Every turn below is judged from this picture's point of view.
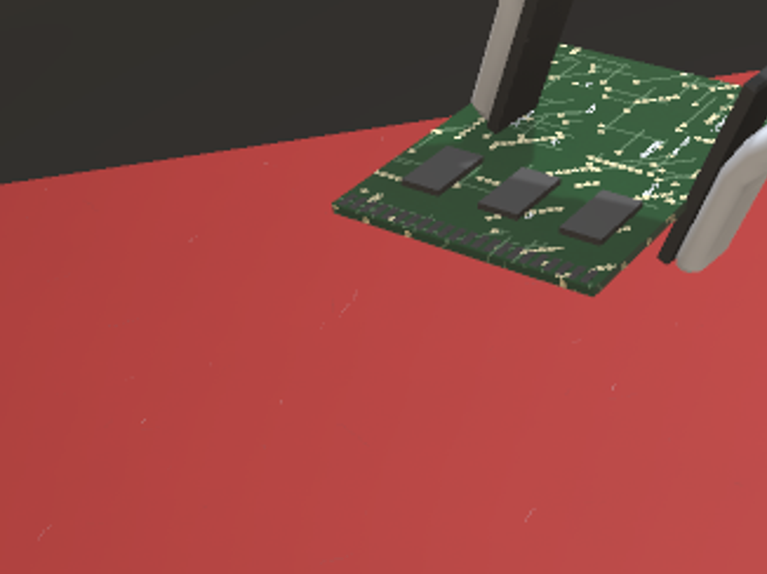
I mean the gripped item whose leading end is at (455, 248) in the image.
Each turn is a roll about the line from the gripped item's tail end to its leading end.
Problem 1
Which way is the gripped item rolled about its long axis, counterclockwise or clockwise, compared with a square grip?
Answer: counterclockwise
